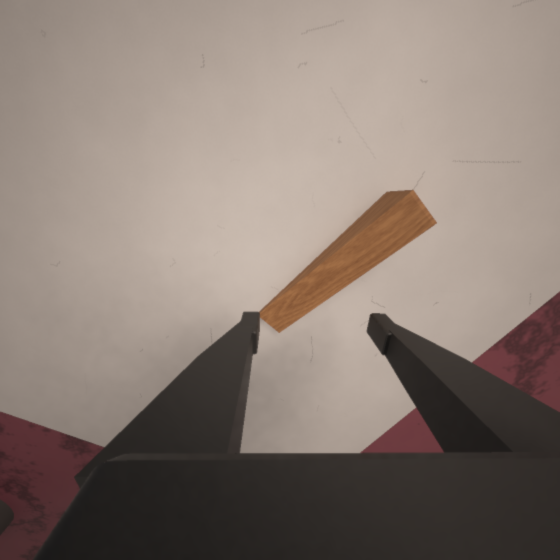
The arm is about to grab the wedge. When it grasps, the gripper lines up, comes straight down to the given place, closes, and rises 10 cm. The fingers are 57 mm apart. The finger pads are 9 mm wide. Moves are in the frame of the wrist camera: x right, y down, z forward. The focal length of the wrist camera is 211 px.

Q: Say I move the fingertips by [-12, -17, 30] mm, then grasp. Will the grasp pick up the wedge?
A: No.

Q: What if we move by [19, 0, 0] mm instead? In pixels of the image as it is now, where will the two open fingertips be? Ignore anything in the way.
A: [297, 321] and [404, 322]

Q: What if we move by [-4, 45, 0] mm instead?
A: [253, 407] and [360, 407]
